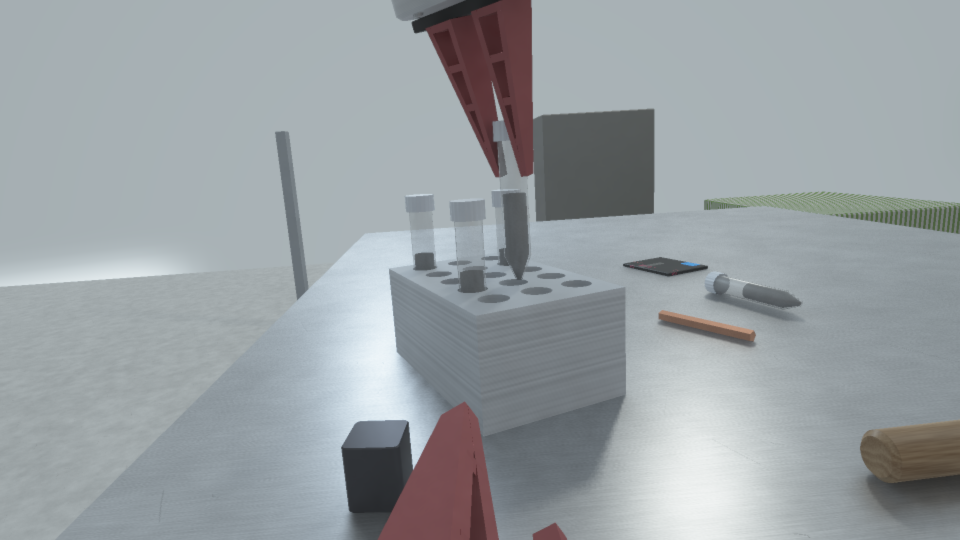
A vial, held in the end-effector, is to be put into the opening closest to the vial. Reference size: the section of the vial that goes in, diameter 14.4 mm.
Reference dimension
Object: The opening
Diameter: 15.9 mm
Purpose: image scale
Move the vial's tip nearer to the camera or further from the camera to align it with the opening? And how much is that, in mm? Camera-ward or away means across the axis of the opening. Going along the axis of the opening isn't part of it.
Unclear from this view: somewhere between 6.0 mm nearer and 4.0 mm further. I'd look again from closer, or from another side.
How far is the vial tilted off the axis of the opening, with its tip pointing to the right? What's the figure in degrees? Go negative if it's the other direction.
1
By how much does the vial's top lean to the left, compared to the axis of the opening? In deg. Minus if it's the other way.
1
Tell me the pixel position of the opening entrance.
x=513, y=282
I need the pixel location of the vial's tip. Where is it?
x=519, y=279
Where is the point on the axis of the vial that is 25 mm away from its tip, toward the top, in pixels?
x=516, y=233
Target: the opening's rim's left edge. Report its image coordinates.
x=498, y=283
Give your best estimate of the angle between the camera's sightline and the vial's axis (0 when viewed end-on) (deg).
76
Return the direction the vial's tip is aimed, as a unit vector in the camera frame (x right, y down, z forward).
[0.07, 0.97, 0.23]
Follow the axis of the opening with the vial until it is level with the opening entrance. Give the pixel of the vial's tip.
x=519, y=281
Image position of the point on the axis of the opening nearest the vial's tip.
x=513, y=280
